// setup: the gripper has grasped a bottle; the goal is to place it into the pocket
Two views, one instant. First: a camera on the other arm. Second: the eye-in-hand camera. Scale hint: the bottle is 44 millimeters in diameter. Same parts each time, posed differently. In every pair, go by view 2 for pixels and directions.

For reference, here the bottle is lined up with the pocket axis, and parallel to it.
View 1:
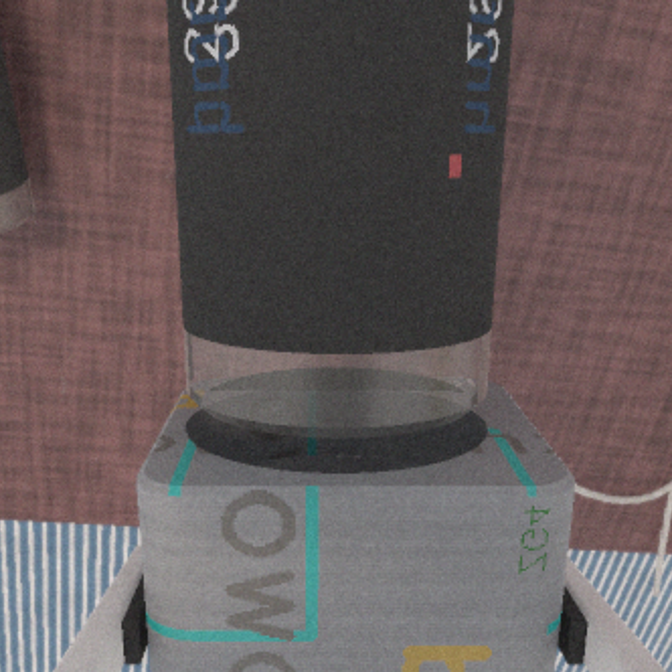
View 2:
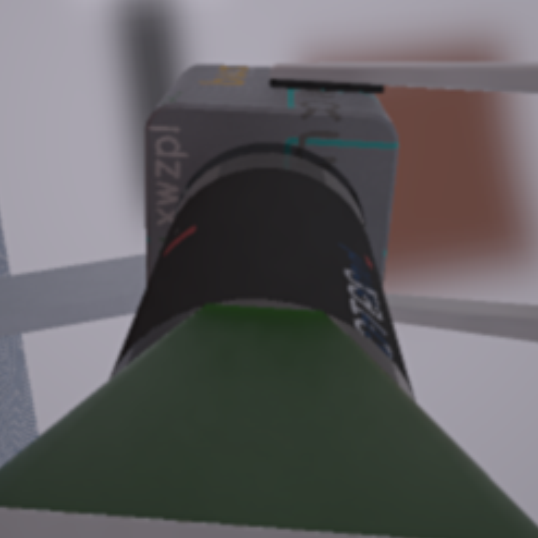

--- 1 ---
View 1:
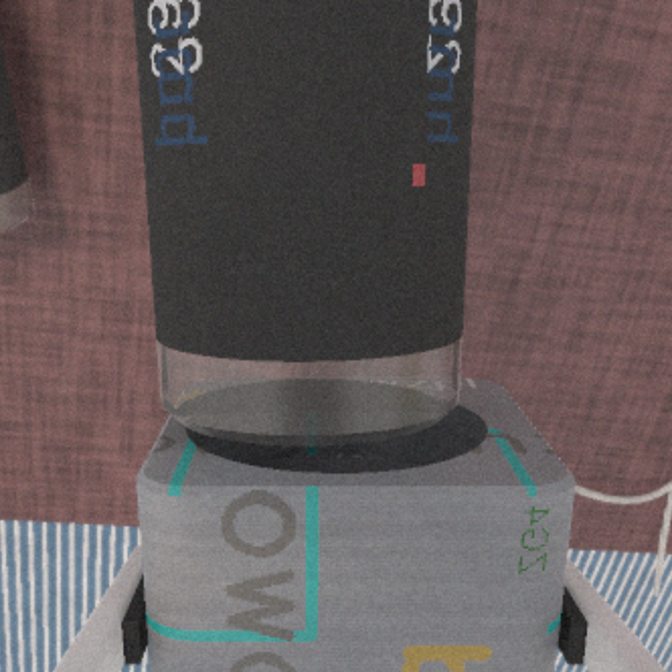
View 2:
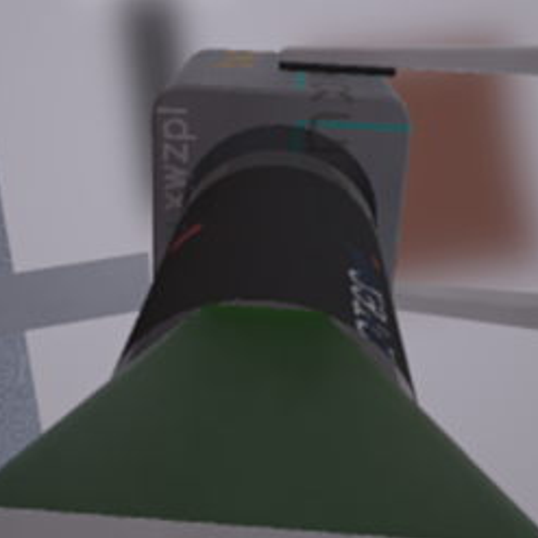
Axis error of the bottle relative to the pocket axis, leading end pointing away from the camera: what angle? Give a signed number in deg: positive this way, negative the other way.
-1
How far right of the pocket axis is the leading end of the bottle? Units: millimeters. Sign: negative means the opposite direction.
-0.1
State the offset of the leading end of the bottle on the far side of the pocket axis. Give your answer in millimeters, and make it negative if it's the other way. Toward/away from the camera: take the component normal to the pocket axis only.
3.8
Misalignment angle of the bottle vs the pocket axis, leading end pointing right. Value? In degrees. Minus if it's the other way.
1
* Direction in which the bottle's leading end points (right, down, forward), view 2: [0.08, -0.30, 0.95]
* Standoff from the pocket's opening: 2.3 mm

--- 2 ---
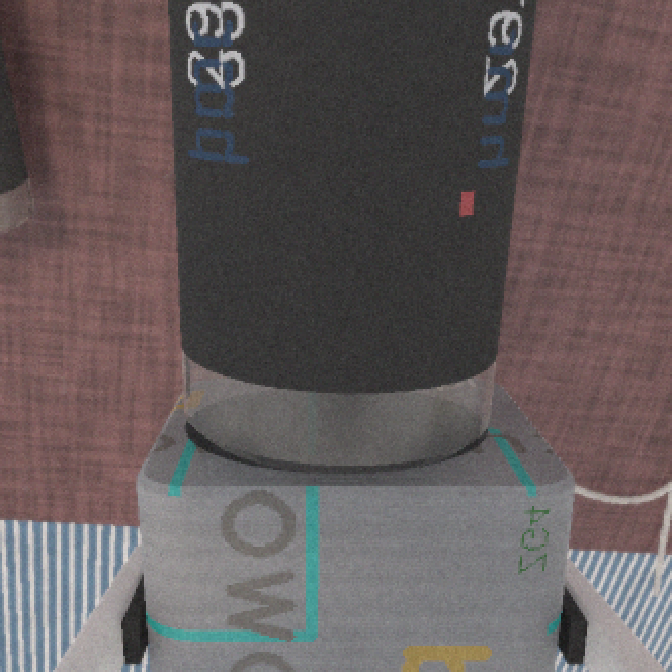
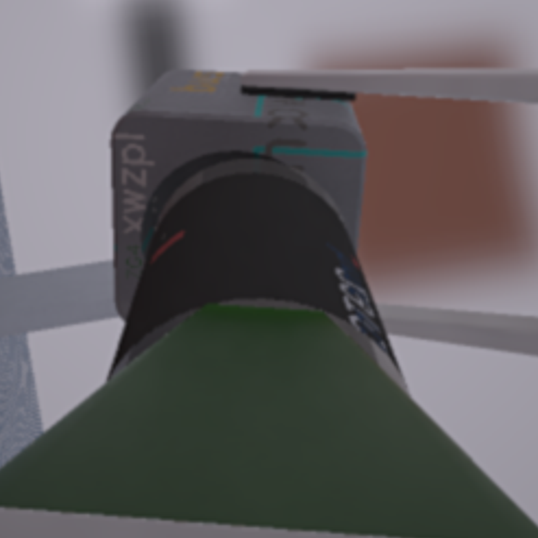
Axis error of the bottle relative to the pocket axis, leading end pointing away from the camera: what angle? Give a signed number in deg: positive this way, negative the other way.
2
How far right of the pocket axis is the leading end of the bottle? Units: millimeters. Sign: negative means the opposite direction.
3.4
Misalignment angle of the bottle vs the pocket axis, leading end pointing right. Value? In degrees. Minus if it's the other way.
-4
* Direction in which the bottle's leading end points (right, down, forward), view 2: [-0.01, -0.27, 0.96]
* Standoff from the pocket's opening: 1.6 mm

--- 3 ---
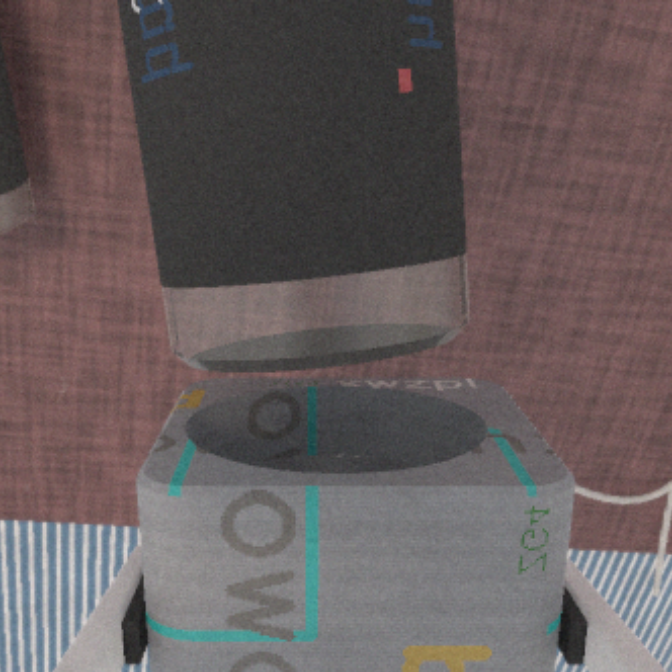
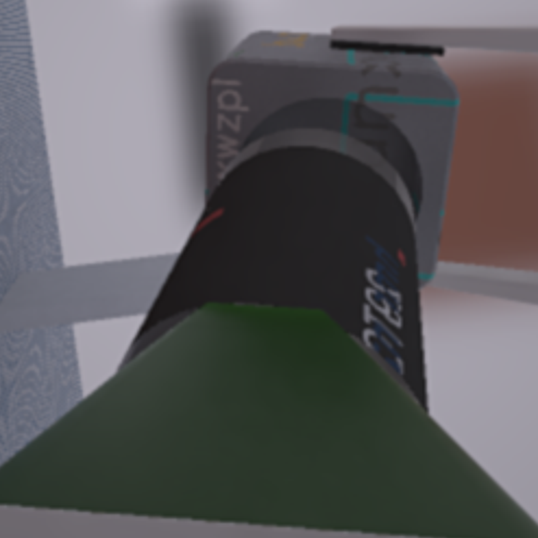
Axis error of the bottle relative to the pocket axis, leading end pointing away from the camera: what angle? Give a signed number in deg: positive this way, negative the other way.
-6
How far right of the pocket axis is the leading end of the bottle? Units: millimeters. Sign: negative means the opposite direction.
-2.6
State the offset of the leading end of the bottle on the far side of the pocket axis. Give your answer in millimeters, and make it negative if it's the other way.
2.2
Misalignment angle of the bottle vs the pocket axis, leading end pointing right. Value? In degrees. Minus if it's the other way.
3
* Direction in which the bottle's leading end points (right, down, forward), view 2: [0.20, -0.38, 0.90]
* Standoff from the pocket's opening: 11.2 mm

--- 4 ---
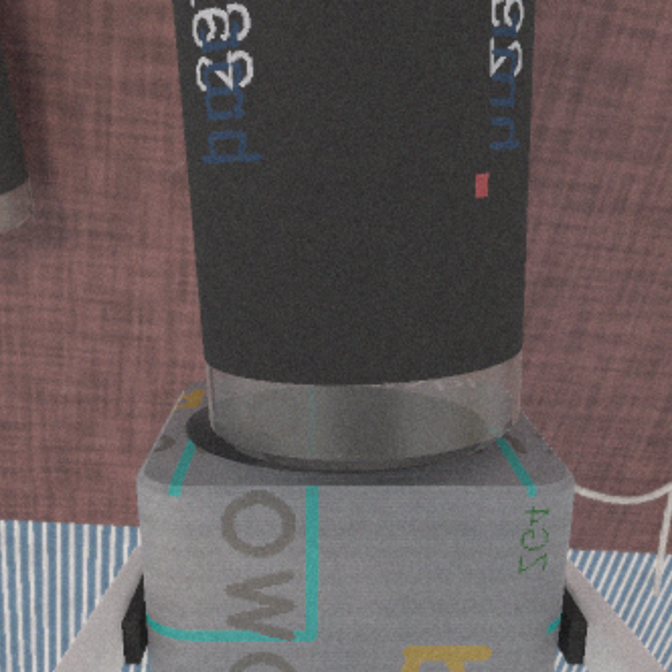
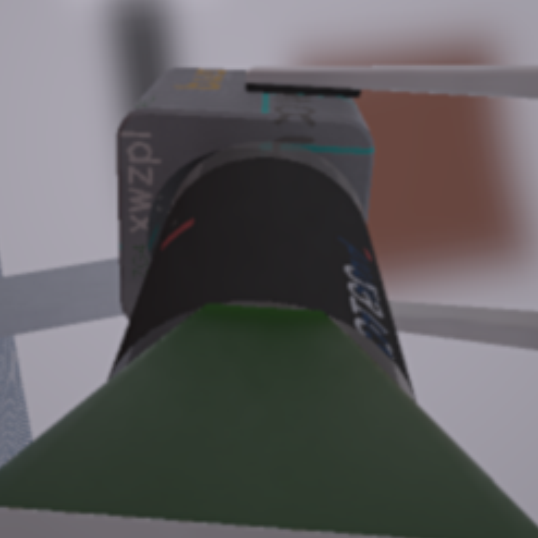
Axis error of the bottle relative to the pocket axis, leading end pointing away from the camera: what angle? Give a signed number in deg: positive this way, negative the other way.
-3
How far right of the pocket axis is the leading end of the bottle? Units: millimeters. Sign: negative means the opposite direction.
5.0
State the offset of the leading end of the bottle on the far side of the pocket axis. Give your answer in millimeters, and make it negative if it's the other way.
-4.0
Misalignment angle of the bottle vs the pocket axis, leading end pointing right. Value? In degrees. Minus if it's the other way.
0
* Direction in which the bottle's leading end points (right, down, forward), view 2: [0.05, -0.34, 0.94]
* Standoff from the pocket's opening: 1.3 mm

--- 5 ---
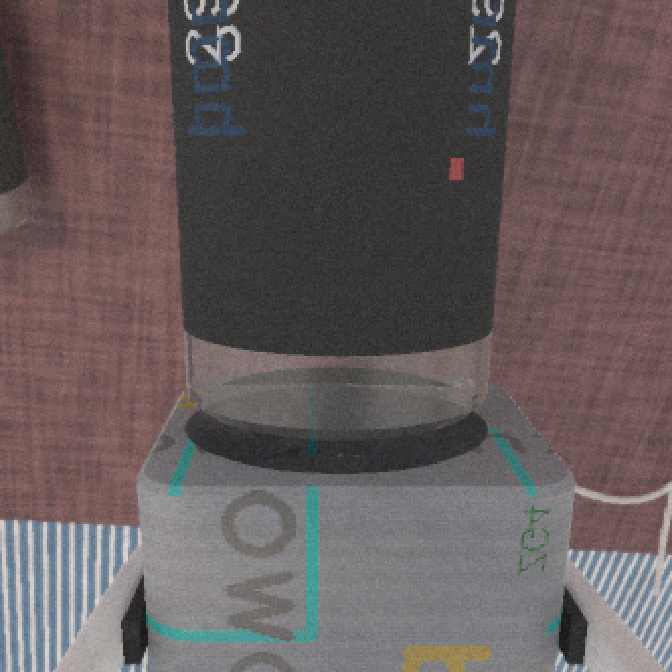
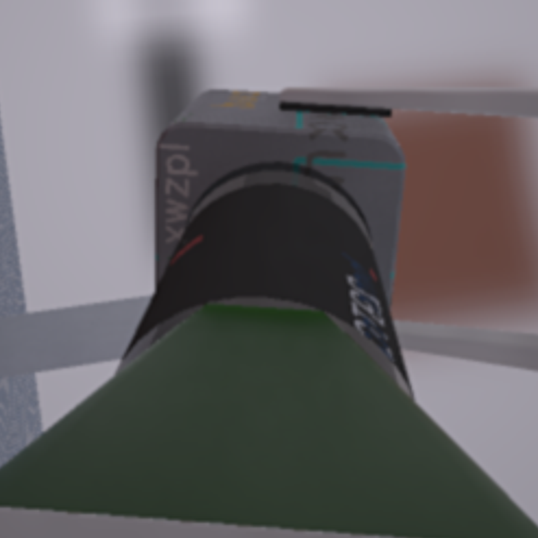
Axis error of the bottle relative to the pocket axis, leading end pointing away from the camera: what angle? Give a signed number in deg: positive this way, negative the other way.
0
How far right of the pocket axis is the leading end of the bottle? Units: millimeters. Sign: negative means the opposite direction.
0.1
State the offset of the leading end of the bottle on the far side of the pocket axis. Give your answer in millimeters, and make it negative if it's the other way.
0.0
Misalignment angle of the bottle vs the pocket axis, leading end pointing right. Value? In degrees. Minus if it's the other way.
0
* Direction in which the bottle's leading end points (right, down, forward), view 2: [0.08, -0.23, 0.97]
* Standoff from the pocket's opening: 3.7 mm
